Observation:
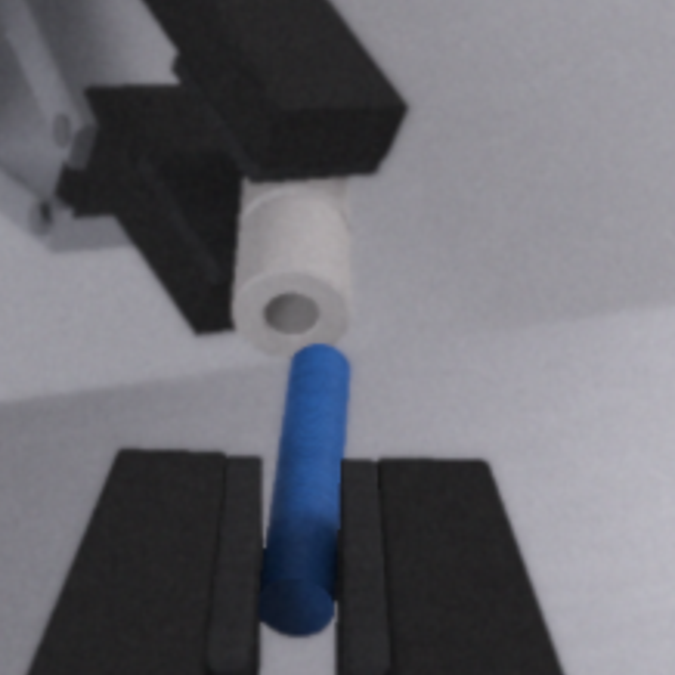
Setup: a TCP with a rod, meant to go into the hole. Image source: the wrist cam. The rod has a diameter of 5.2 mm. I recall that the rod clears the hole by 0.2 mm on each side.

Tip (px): [320, 369]
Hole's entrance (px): [291, 316]
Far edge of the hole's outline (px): [291, 336]
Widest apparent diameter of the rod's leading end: 62 px
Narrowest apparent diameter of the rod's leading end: 51 px
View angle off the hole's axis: 40.3 degrees
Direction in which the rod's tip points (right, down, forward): [0.10, -0.44, 0.89]
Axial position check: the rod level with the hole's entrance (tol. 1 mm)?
No
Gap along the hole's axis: 24.0 mm
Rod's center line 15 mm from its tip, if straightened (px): [318, 507]
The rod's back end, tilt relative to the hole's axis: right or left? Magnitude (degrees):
3.2 degrees left
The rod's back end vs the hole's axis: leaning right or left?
Left
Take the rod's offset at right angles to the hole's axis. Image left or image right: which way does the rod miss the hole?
Image right
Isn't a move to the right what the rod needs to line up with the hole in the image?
No
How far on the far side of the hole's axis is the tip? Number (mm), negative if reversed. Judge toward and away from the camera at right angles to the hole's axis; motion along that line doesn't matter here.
-14.6
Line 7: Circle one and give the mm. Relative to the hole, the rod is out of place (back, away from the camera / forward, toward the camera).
Forward, toward the camera, 14.6 mm
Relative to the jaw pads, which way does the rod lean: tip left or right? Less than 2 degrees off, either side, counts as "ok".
Right
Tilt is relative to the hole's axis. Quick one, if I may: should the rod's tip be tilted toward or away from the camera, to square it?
Toward
